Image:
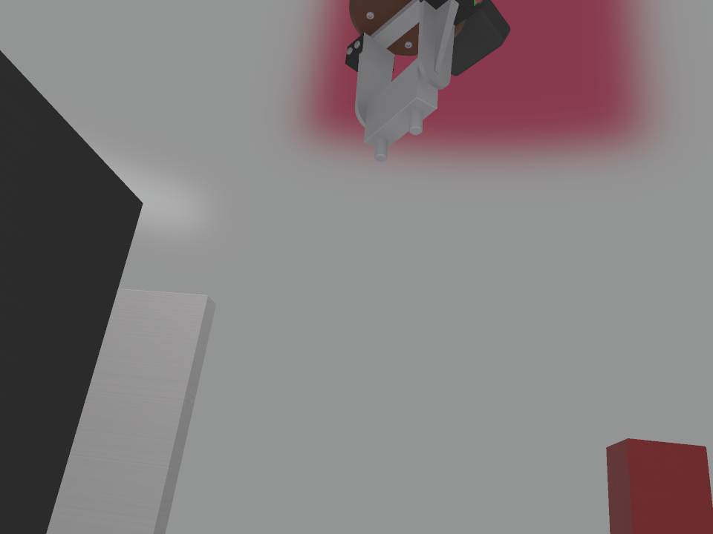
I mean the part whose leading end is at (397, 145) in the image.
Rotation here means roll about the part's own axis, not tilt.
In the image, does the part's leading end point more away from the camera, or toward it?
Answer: Toward
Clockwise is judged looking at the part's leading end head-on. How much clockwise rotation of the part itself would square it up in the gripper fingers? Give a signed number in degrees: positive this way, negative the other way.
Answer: 6
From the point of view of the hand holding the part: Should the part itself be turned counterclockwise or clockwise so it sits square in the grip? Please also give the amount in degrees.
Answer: 6° counterclockwise
